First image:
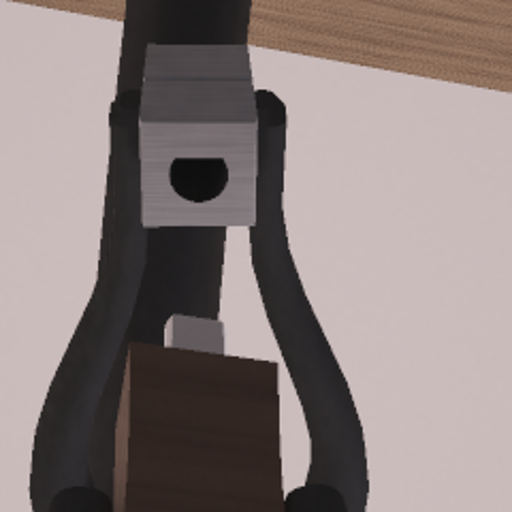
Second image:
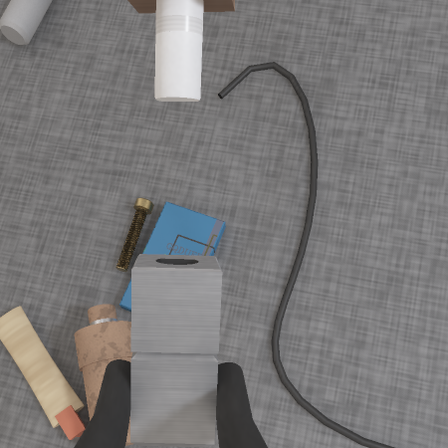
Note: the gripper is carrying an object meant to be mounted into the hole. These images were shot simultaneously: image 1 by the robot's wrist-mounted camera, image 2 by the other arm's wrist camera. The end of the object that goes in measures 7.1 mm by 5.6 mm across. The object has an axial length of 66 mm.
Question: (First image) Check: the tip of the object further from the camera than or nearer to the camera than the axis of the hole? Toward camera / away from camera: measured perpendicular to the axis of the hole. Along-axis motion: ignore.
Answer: Further
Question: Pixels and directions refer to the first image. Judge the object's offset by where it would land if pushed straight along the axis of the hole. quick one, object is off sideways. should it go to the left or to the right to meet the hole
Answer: to the right
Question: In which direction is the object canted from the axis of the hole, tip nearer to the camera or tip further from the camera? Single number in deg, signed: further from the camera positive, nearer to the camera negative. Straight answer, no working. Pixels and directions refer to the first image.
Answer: 0
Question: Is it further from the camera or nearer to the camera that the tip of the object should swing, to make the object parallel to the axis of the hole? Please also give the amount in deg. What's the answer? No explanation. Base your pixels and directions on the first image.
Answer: 0 degrees
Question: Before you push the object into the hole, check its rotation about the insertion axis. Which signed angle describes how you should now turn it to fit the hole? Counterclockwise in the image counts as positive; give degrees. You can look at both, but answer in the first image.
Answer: +10°
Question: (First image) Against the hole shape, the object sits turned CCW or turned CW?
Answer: CW
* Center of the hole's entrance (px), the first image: (198, 175)
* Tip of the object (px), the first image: (195, 331)
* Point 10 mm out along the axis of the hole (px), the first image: (199, 206)
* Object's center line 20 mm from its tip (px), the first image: (195, 431)
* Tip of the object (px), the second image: (177, 100)
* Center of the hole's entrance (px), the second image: (177, 261)
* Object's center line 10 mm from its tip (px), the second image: (179, 30)
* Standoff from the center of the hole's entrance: 27 mm
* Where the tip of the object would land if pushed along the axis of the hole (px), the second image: (173, 269)
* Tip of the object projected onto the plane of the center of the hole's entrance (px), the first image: (194, 231)
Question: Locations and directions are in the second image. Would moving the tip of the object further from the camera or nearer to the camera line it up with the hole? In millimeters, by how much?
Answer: Further, 8 mm
